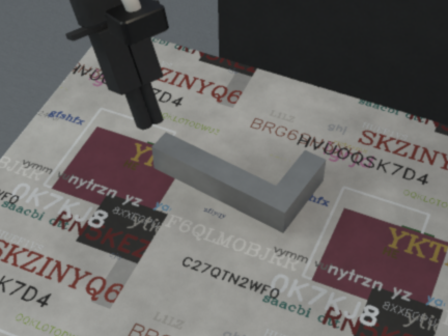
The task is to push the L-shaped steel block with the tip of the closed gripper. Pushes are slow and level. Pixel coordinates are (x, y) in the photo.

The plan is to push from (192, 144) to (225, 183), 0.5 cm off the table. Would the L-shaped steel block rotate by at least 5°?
Yes
